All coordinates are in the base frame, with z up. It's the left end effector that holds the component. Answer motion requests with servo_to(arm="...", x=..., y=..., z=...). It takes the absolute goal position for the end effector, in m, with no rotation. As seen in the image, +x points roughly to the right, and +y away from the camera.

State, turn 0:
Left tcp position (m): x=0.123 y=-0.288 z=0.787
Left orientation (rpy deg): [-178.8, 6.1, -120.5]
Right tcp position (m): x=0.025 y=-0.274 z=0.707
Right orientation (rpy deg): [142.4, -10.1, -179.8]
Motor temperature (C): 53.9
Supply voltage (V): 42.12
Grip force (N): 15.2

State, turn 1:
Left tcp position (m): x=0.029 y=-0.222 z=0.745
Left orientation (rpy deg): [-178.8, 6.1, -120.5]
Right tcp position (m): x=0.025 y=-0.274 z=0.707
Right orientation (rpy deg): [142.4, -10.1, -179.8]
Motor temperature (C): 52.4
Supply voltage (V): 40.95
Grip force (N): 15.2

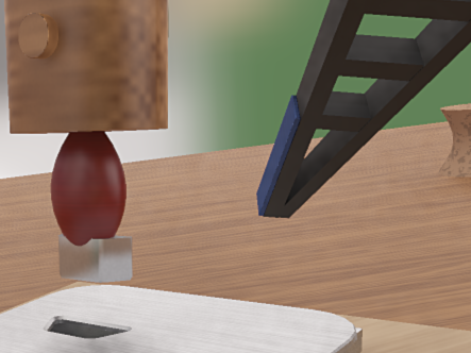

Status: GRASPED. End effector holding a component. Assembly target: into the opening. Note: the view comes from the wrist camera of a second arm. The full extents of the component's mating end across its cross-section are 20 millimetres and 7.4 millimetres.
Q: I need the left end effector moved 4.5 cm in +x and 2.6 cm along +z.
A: servo_to(arm="left", x=0.074, y=-0.222, z=0.771)
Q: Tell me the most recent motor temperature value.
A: 52.4 C
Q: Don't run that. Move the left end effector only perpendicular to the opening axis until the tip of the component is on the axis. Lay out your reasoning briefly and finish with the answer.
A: Now at x=0.029 y=-0.222 z=0.745
Move by x=-0.003 y=-0.007 z=0.000
x: 0.029 - 0.003 = 0.026
y: -0.222 - 0.007 = -0.229
z: 0.745 + 0.000 = 0.745
=> servo_to(arm="left", x=0.026, y=-0.229, z=0.745)
